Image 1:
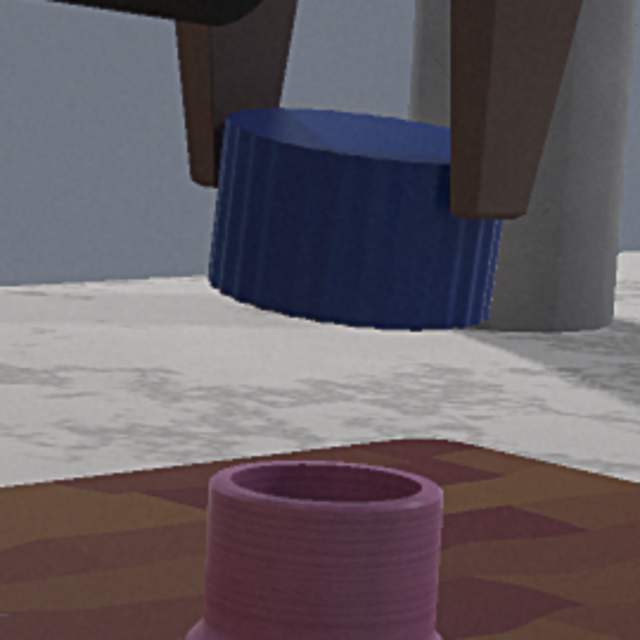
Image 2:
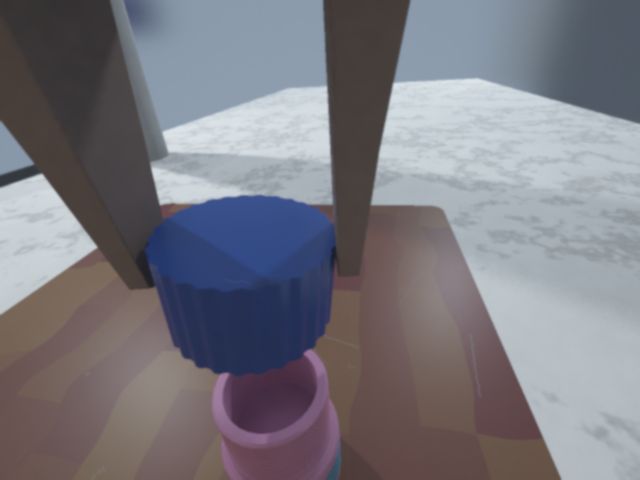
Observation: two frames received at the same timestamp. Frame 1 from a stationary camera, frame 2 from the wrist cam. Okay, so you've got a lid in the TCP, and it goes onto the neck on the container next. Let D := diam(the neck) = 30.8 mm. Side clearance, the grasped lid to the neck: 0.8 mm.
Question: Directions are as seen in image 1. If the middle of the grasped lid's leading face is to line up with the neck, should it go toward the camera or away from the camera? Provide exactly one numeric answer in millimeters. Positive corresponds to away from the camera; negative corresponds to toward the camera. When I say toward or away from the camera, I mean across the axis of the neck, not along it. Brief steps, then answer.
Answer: Image 1: lower end at (348, 296), neck at (326, 482)
Image 2: lower end at (253, 306), neck at (270, 384)
Let g be the gap along the axis, d the offset away from image 1's camera, and s the offset to the right in image 1
s ≈ 1.6 mm
In image 1 it looks 24.3 mm out along the axis: 0.98 g + 0.19 d = 24.3
In image 2 it looks 17.6 mm out along the axis: 0.59 g + 0.77 d + 0.25 s = 17.6
Solving: g = 24.0 mm, d = 3.9 mm
Answer: -3.9
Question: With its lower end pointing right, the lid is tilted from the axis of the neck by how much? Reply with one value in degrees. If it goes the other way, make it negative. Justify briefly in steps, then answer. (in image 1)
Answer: Lower end at (348, 296)
20 mm back along its center line: (368, 142)
If it were straight, that would be at (356, 140)
The difference has a component of 11.7 px right
At about 7.78 px/mm, that's 11.7 / 7.78 = 1.5 mm
Its rear end leans asin(1.5 / 20) = 4° that way, so its lower end points left
Answer: -4
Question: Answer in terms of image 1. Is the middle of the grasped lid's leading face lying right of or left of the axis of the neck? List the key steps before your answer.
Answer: Lower end at (348, 296), neck at (326, 482)
Gap along the axis ≈ 23.9 mm
Pushed straight on, it lands at (338, 477)
Its miss has a component of 11.9 px right
Scale that way ≈ 7.59 px/mm
Offset = 11.9 / 7.59 = 1.6 mm
Answer: right
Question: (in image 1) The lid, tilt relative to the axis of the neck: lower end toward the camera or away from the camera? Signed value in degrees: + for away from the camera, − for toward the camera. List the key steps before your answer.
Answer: If it were straight, the lid would be seen about 83° from end-on
It's seen about 78° from end-on
Its rear end leans 83 - 78 = 5° toward the camera, so its lower end points away from the camera
Answer: 5
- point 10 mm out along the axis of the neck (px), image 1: (330, 406)
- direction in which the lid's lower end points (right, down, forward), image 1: [-0.11, 0.94, 0.31]
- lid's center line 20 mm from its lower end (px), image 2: (247, 235)
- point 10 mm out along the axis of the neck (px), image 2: (264, 359)
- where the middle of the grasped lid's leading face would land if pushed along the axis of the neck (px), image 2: (268, 370)
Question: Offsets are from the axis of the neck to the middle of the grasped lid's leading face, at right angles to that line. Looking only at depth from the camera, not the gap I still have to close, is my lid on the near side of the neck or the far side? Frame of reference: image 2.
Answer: It's on the far side.
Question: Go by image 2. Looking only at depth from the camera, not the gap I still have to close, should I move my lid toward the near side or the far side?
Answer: Toward the near side.
